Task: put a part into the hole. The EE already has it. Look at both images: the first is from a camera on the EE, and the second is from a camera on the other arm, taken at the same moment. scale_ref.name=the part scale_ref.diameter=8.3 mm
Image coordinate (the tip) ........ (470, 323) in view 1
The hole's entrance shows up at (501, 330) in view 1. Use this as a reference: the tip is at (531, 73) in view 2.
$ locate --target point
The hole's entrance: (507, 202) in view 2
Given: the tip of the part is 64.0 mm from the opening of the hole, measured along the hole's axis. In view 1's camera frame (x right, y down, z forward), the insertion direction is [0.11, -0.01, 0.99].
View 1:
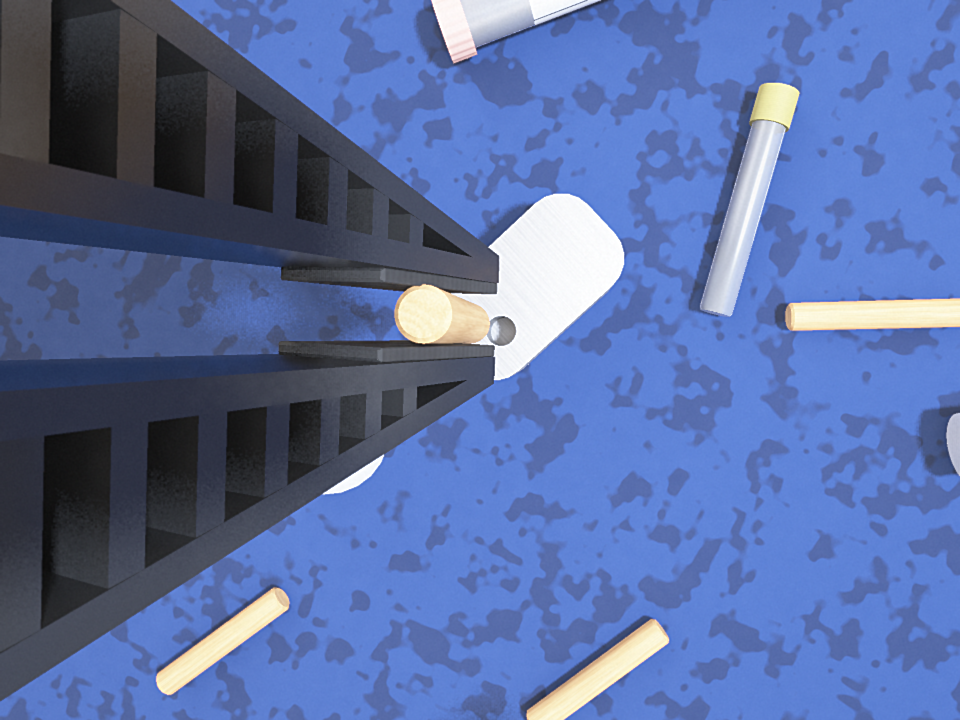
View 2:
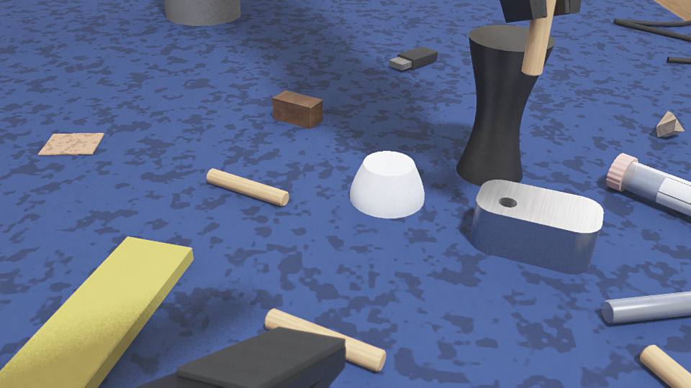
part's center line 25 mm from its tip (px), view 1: (450, 319)
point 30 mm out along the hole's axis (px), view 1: (490, 328)
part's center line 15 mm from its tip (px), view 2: (538, 37)
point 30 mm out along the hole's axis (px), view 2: (518, 146)
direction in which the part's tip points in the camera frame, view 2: [-0.01, 0.85, 0.53]
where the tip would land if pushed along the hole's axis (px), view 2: (507, 201)
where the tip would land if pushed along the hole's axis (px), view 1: (499, 330)

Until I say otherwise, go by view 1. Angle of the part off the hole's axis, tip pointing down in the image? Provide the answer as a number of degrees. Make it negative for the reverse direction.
0

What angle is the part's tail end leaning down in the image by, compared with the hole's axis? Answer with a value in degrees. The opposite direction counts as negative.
0

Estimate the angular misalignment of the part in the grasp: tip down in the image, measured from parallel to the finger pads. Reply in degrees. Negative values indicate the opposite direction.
2

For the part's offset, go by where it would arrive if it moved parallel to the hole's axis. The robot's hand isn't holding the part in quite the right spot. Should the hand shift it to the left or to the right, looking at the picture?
It should shift it to the right.

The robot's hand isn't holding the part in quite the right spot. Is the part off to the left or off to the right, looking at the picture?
It's off to the left.

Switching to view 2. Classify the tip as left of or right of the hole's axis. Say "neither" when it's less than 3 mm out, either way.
neither

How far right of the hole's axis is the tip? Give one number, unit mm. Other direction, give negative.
-0.4
